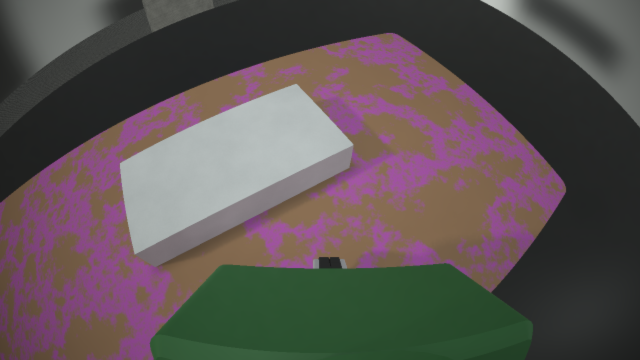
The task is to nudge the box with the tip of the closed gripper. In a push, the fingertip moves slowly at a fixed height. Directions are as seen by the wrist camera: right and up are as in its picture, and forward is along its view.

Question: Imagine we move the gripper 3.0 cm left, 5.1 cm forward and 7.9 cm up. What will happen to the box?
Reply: It slides, and turns counterclockwise by about 20° (seen from above).

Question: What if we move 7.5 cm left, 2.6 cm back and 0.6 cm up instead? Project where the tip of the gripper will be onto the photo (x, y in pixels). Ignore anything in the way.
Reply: (192, 266)

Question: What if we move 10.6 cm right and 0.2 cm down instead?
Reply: (481, 259)

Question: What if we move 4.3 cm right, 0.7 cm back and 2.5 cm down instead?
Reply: (398, 307)

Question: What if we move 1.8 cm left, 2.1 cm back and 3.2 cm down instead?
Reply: (297, 331)

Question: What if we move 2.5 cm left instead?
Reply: (287, 268)
